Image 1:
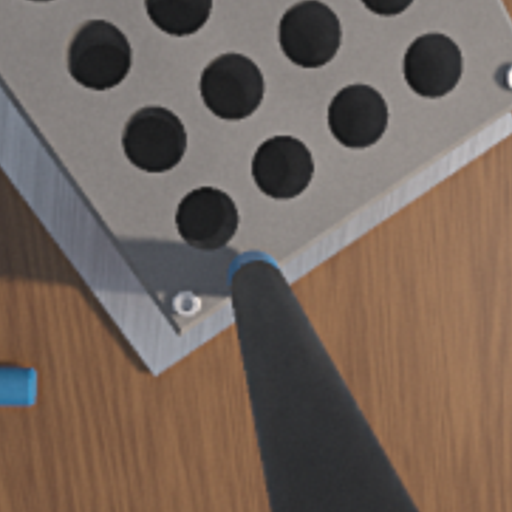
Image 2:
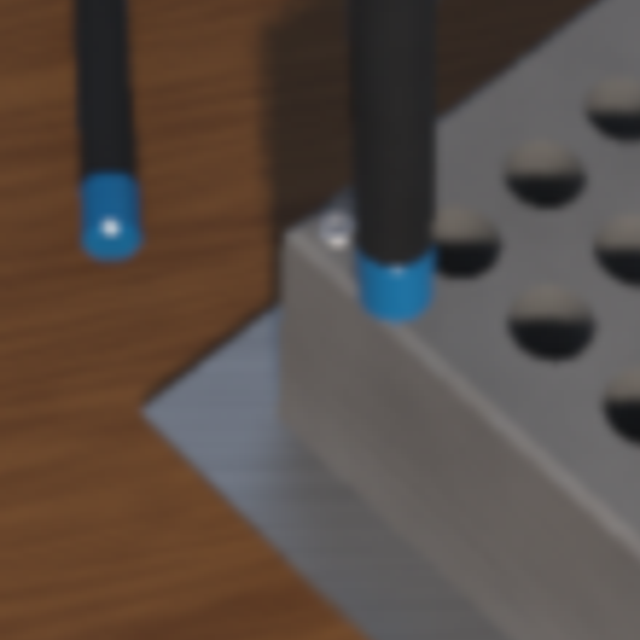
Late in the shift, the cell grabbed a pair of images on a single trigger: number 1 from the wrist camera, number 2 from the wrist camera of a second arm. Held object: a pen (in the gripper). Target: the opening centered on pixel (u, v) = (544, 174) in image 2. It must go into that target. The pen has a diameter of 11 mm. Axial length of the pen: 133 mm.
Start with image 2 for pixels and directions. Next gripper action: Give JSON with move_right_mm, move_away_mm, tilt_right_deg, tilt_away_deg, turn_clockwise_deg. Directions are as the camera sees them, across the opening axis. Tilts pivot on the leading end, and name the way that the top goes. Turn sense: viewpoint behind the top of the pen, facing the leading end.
{"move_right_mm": 18.5, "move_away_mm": 27.9, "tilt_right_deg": 5, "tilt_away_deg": -3, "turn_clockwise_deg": 0}
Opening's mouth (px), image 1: [154, 139]
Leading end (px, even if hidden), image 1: [253, 275]
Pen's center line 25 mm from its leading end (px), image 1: [263, 302]
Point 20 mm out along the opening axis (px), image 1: [156, 134]
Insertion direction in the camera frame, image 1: [-0.16, -0.20, 0.97]
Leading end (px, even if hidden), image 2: [395, 294]
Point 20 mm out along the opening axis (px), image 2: [562, 92]
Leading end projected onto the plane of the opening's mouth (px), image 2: [393, 305]
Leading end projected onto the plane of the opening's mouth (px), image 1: [251, 274]
